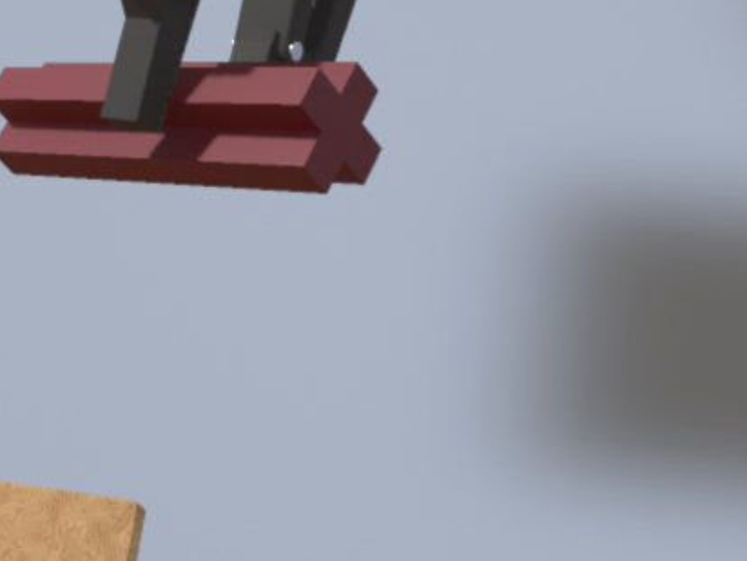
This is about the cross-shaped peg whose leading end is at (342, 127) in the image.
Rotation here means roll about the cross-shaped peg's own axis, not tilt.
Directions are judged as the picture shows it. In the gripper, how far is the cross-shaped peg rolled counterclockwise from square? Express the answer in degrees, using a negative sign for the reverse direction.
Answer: -18.3

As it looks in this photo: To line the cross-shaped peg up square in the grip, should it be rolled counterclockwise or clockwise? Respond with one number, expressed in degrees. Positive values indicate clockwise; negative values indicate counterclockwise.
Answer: -18.3
